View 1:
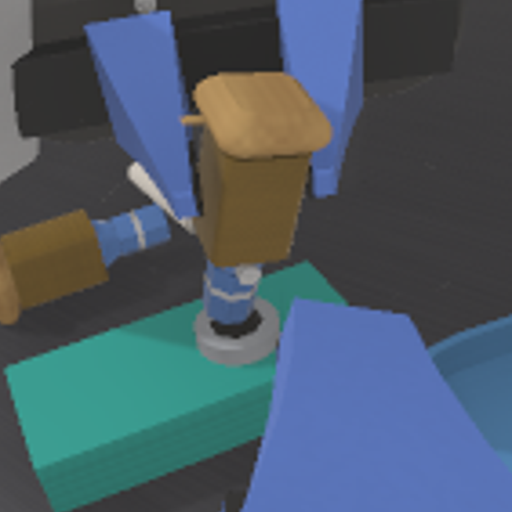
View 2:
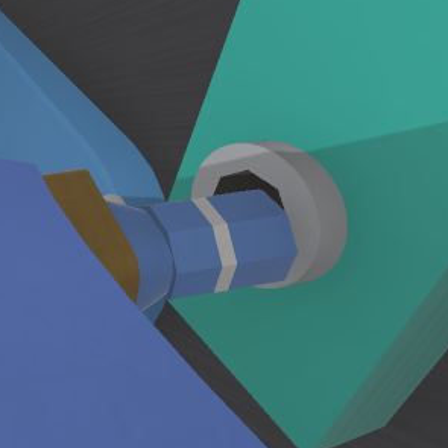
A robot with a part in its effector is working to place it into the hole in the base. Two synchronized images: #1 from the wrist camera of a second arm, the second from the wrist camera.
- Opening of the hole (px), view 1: (236, 321)
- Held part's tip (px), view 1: (227, 306)
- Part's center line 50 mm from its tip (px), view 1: (260, 122)
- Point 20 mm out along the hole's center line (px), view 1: (224, 249)
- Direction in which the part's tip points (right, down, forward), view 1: [-0.18, 0.75, 0.64]
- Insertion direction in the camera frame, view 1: [0.08, 0.81, 0.58]
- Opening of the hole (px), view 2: (246, 214)
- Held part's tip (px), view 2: (263, 233)
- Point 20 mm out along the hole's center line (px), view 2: (123, 233)
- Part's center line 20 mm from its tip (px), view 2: (111, 257)
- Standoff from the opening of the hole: 1.6 mm
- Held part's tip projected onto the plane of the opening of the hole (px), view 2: (272, 231)
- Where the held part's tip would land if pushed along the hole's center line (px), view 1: (228, 312)

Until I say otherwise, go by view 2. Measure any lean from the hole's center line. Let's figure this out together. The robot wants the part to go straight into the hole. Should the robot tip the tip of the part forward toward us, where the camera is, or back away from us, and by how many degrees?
Back away from us, 16 degrees.

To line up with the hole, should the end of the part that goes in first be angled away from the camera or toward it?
away

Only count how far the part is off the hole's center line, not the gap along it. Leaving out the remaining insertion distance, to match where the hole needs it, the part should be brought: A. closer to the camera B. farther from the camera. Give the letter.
B

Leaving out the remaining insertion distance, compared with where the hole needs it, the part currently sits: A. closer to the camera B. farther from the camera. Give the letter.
A

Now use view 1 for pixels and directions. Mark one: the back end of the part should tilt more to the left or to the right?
left

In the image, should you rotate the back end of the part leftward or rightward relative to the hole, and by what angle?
Leftward, 14°
